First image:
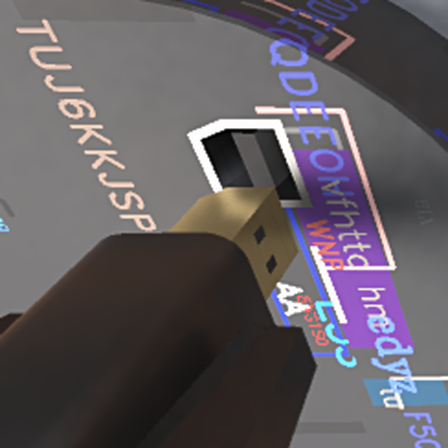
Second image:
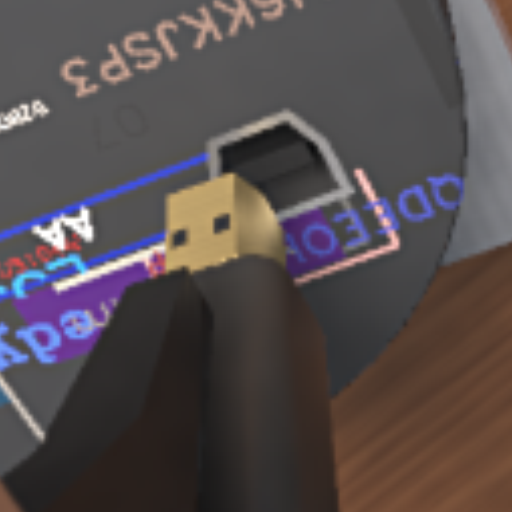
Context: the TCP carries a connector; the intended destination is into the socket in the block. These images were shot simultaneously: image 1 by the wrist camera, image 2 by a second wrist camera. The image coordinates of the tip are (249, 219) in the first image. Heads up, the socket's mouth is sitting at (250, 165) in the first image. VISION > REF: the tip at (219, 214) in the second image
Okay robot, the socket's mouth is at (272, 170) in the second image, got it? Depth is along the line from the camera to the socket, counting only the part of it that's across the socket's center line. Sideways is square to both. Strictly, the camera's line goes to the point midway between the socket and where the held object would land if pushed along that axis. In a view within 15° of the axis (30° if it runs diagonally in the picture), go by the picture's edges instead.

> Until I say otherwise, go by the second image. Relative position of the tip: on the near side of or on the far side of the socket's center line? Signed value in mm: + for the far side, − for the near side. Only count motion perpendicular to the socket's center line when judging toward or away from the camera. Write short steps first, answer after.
The second image: tip at (219, 214), socket at (272, 170)
The first image: tip at (249, 219), socket at (250, 165)
Let g be the gap along the axis, d the offset away from the second image's camera, and s the offset to the right in the second image
s ≈ -4.2 mm
In the second image it looks 3.4 mm out along the axis: 0.57 g + 0.82 d + 0.02 s = 3.4
In the first image it looks 4.3 mm out along the axis: 0.66 g - 0.33 d - 0.68 s = 4.3
Solving: g = 3.2 mm, d = 2.0 mm
=> 2.0
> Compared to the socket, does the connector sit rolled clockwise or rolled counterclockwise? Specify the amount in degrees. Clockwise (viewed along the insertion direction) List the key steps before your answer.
Across its tip, its midline runs from (172, 230) to (266, 198)
Matched to the socket, that would run from (173, 231) to (265, 197)
So it's rolled about 2° clockwise
=> Clockwise, 2°
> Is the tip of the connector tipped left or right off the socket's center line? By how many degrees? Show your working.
Tip at (219, 214)
20 mm back along its center line: (223, 404)
If it were straight, that would be at (211, 387)
The difference has a component of 11.9 px right
At about 14.56 px/mm, that's 11.9 / 14.56 = 0.8 mm
Its back end leans asin(0.8 / 20) = 2° that way, so its tip points left
=> Left, 2°
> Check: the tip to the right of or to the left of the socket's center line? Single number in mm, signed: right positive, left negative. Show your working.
Tip at (219, 214), socket at (272, 170)
Gap along the axis ≈ 3.3 mm
Pushed straight in, it lands at (220, 190)
Its miss has a component of 52.2 px left
Scale that way ≈ 12.53 px/mm
Offset = 52.2 / 12.53 = 4.2 mm
=> -4.2
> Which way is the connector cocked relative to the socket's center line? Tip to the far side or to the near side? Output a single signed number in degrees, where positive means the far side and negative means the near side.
-5
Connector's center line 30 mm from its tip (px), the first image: (72, 441)
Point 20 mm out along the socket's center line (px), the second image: (273, 334)
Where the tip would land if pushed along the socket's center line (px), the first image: (265, 203)
